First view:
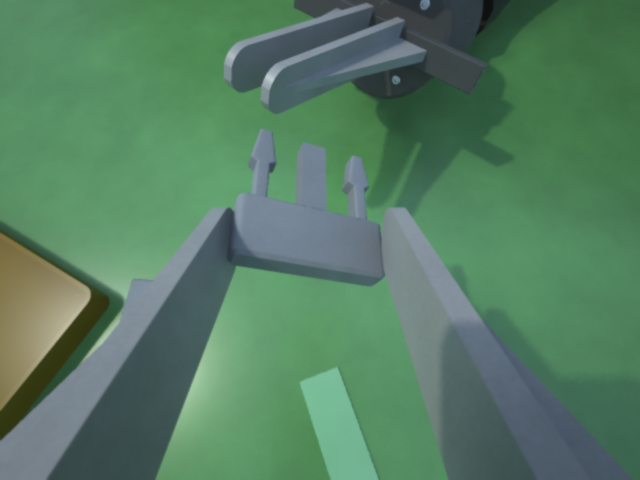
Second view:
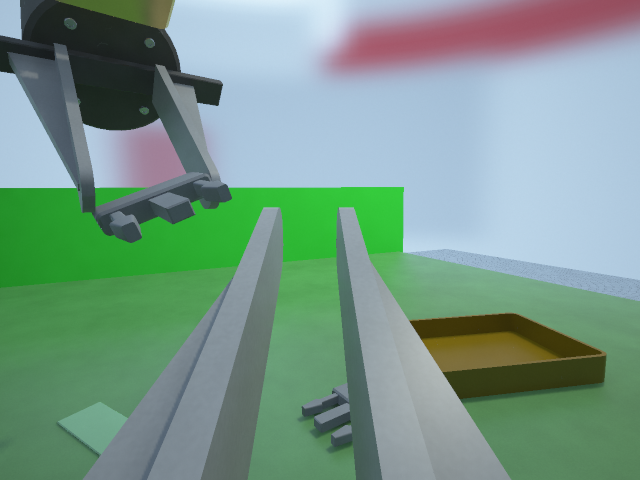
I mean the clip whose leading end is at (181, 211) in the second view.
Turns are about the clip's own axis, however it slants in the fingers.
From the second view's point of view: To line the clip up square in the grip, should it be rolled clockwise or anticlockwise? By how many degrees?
22° clockwise
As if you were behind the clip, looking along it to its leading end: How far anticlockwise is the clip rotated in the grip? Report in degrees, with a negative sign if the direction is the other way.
-22
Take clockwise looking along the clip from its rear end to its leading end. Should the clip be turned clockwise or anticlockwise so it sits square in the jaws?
anticlockwise
